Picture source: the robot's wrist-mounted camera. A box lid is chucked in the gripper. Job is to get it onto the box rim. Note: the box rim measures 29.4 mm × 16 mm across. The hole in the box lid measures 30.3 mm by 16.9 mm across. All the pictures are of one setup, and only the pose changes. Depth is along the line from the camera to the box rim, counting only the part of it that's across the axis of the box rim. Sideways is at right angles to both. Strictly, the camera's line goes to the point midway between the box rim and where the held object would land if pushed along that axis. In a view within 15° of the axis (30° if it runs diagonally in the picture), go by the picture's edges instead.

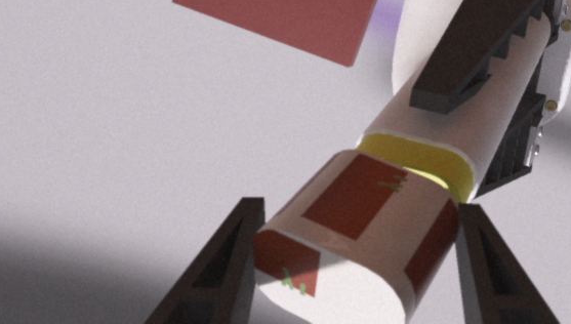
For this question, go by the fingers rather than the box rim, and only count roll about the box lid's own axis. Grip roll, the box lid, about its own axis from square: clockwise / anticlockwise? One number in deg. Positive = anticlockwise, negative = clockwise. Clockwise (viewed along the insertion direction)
-7
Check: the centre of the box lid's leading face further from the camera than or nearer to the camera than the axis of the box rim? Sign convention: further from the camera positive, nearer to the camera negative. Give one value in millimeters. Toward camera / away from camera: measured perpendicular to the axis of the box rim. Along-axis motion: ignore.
-1.9
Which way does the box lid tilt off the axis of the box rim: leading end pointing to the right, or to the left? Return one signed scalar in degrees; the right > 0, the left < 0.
+3
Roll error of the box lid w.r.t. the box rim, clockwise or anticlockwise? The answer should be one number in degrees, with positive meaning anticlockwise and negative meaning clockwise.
-6
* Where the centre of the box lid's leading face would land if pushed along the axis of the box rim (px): (400, 185)
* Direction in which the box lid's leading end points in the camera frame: [0.42, -0.39, 0.81]

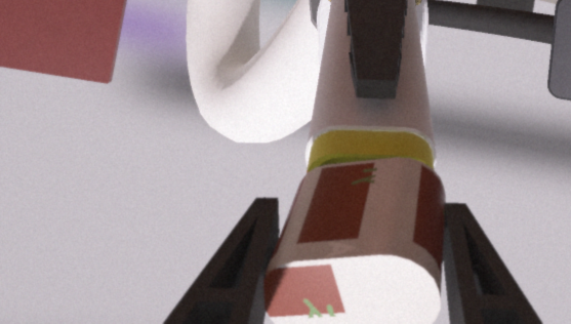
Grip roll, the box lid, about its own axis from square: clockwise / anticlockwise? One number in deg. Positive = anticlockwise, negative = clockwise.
+14
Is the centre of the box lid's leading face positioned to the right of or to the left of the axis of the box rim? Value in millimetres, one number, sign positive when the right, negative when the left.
+0.1
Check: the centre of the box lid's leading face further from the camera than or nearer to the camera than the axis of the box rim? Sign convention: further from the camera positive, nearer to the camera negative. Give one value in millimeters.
0.0
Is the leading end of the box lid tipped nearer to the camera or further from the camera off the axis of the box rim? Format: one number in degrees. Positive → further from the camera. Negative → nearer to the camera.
0
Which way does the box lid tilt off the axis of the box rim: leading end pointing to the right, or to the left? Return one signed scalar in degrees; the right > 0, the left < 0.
+7
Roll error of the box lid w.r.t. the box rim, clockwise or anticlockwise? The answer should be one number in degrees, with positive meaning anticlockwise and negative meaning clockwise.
+14
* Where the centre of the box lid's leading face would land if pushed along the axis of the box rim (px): (371, 183)
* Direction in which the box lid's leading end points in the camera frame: [0.11, -0.45, 0.88]

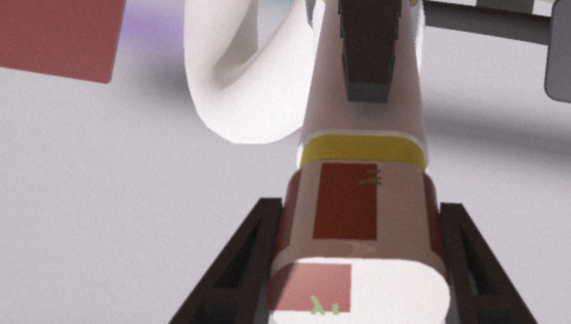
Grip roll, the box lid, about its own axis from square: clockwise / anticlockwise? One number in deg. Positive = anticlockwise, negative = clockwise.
0
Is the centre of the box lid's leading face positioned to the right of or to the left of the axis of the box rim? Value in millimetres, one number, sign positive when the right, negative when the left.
0.0
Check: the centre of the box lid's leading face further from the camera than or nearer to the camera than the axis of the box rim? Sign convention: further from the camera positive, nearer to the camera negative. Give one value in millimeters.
0.0
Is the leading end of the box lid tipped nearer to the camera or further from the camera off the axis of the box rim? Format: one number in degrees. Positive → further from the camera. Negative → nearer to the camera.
0
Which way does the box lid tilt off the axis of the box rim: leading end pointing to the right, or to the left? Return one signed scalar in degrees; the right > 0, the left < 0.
0
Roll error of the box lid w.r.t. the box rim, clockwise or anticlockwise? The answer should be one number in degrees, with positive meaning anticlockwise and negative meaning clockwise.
0
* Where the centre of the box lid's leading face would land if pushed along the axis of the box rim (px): (361, 188)
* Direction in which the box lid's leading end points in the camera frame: [-0.01, -0.46, 0.89]

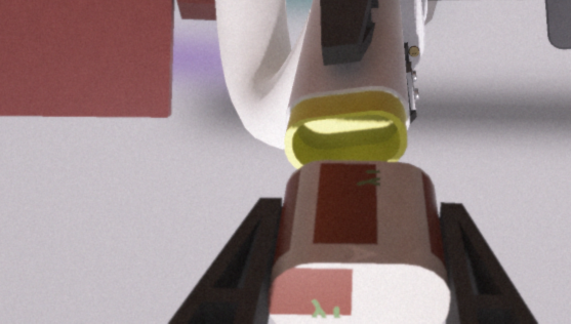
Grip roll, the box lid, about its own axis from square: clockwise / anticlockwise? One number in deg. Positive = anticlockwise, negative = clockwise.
0
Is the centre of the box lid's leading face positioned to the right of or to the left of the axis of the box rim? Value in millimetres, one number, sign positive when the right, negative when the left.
+4.0
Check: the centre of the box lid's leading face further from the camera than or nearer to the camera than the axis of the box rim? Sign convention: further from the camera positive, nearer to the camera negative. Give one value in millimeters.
+3.3
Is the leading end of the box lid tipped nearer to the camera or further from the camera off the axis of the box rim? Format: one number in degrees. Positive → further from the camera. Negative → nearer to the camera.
-2
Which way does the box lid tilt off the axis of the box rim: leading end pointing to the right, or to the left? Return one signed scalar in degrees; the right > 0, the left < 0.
-1
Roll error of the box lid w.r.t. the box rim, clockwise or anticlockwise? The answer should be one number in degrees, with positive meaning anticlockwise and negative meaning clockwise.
-10
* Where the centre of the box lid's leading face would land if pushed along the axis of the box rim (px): (361, 155)
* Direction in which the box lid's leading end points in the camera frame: [-0.02, -0.49, 0.87]

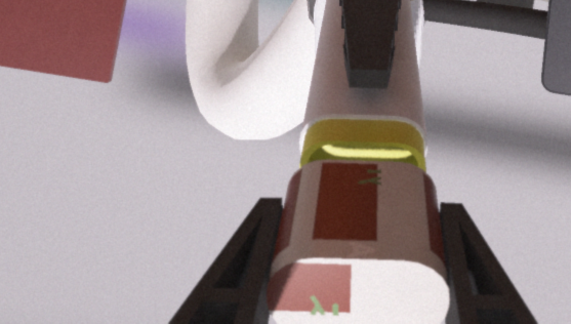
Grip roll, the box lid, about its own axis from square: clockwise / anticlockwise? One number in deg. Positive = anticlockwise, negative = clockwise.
0
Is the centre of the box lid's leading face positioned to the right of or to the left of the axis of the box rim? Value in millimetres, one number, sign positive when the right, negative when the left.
0.0
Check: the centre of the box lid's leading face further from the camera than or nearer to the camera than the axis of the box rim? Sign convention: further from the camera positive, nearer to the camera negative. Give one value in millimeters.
+0.4
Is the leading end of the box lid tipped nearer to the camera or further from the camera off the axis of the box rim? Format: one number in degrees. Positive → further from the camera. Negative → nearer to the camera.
0
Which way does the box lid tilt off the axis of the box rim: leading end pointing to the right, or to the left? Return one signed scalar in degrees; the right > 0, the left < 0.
0
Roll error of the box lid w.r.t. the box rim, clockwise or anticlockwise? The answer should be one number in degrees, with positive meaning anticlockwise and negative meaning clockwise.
0
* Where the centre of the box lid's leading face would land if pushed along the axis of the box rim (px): (362, 172)
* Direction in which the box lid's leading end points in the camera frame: [0.00, -0.46, 0.89]

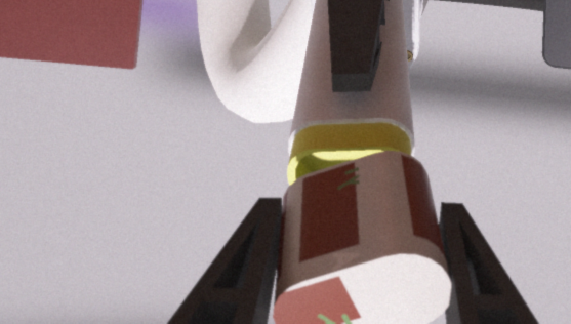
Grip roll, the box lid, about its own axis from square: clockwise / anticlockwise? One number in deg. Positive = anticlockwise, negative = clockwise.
+21
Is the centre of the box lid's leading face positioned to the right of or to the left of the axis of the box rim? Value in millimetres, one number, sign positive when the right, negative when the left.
+1.6
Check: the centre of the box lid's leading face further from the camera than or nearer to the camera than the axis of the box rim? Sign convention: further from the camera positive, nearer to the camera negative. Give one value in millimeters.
-2.7
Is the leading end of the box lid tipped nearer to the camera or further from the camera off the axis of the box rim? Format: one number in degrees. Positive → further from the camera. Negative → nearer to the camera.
0
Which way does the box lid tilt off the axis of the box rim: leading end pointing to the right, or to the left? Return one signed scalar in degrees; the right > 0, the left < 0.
-4
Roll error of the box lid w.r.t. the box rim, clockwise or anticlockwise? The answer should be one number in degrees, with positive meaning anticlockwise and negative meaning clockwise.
+17
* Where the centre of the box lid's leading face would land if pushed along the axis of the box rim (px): (357, 166)
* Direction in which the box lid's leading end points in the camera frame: [-0.07, -0.50, 0.86]

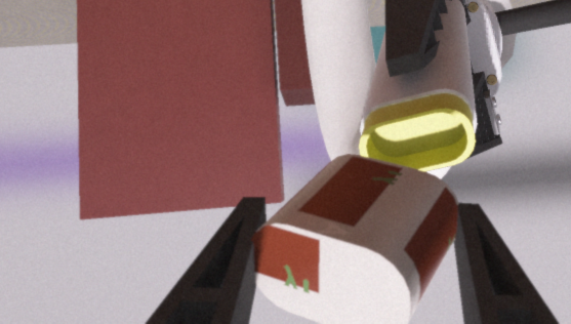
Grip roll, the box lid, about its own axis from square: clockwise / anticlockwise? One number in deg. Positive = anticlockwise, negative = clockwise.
0
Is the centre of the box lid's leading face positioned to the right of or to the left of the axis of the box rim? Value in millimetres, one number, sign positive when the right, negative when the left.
-4.9
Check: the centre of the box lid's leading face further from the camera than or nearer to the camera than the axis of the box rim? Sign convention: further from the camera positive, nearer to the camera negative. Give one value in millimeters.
+1.9
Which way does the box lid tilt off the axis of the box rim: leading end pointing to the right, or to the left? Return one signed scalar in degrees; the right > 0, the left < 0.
+18
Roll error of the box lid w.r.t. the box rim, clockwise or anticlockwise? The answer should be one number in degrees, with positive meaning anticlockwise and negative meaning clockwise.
-20
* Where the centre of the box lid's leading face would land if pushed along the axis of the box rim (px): (396, 148)
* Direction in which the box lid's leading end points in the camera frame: [0.39, -0.32, 0.86]

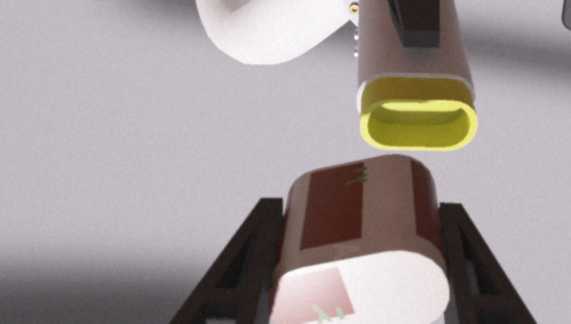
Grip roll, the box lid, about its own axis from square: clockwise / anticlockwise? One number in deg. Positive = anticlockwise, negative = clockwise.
+16
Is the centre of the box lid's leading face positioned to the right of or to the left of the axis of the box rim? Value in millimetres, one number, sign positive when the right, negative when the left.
-14.2
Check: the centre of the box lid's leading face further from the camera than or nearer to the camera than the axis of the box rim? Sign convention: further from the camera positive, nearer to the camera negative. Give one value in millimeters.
-1.0
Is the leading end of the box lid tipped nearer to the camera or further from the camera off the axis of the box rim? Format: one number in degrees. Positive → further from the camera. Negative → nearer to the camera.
+7
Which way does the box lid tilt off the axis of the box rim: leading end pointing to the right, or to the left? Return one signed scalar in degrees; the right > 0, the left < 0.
+1
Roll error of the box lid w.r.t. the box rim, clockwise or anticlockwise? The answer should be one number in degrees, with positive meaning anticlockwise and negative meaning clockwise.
+16
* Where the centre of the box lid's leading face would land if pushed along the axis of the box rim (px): (362, 125)
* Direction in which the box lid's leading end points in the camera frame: [-0.01, -0.46, 0.89]
